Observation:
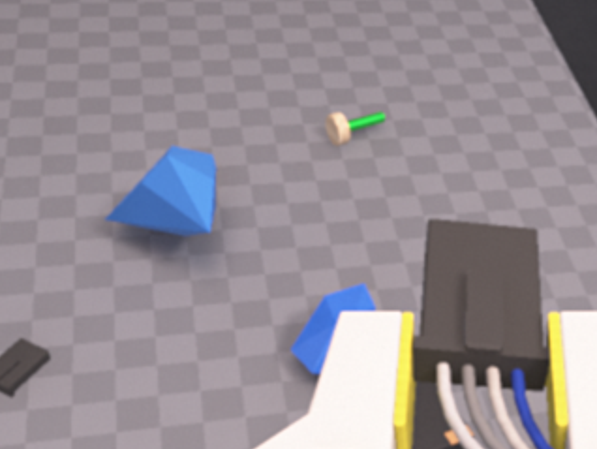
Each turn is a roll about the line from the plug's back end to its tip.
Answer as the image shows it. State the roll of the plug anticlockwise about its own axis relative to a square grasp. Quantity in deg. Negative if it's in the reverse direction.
-7.0
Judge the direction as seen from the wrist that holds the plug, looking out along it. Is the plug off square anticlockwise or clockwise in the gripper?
Clockwise
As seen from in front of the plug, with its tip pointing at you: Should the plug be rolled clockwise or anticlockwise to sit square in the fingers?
Clockwise
